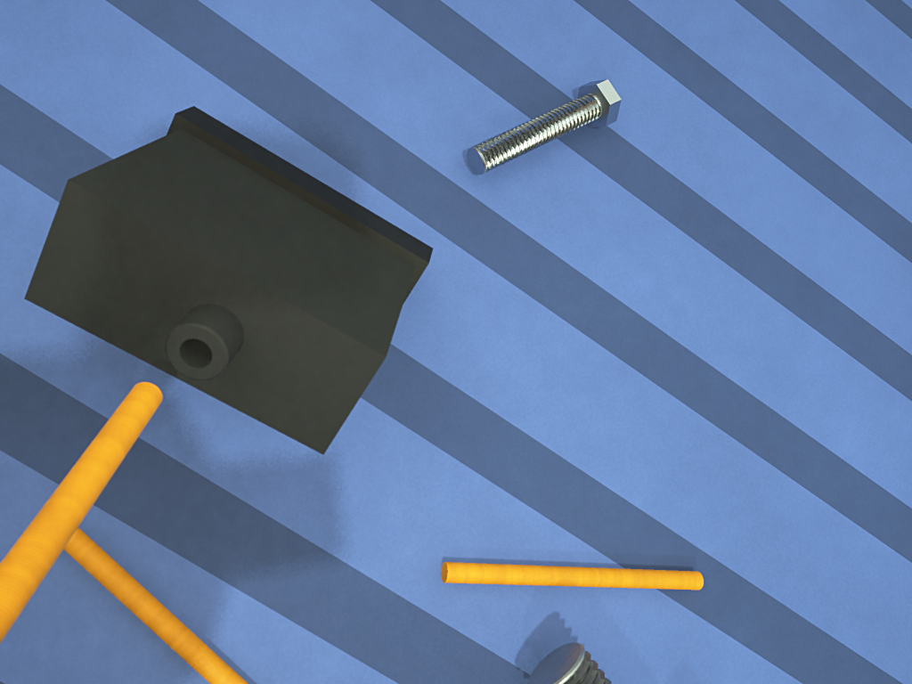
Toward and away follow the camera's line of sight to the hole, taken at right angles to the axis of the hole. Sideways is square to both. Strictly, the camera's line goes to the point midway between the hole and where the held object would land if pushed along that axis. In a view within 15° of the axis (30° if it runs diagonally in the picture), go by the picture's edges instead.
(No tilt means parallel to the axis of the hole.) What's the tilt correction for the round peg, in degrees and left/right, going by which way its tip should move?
3° right
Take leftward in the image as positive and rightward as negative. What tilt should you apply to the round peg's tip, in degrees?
-3°
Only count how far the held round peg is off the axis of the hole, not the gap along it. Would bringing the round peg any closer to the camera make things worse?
No
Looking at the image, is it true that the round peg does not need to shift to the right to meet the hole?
No
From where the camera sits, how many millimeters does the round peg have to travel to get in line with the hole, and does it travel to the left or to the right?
2 mm, to the right
